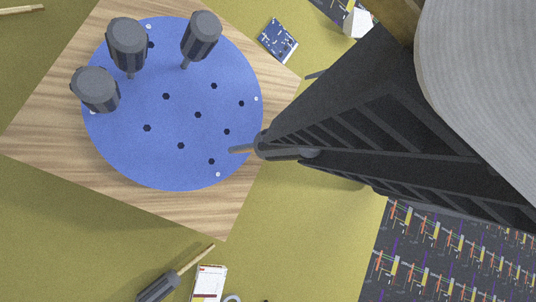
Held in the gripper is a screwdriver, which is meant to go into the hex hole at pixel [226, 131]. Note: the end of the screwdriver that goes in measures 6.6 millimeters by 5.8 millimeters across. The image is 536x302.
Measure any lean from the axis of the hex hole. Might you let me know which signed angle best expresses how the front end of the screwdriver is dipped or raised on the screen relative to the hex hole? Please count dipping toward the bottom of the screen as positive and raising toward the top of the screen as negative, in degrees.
+3°
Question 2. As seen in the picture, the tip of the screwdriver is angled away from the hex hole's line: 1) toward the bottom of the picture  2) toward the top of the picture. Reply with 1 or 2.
1
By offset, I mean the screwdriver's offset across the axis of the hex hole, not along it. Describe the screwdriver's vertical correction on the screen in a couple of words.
Move it up
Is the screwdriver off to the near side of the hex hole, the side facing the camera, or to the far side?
near
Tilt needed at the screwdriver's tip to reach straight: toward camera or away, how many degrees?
Away, 7°
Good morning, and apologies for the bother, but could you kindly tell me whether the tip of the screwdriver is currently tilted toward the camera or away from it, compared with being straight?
Toward
